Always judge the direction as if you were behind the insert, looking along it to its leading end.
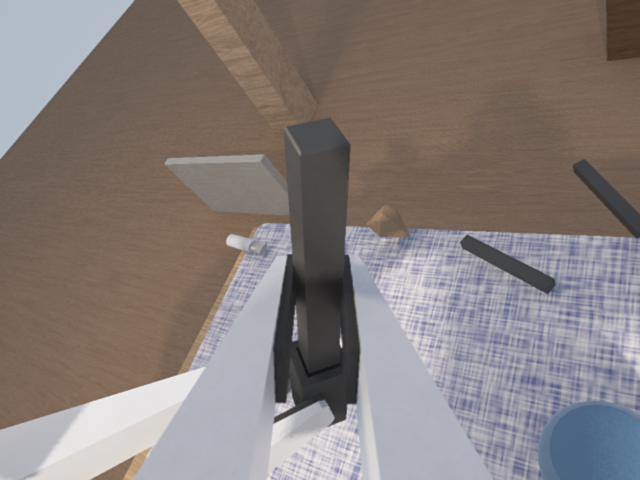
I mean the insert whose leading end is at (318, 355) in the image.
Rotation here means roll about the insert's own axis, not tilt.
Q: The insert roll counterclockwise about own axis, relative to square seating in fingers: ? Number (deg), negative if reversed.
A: 21
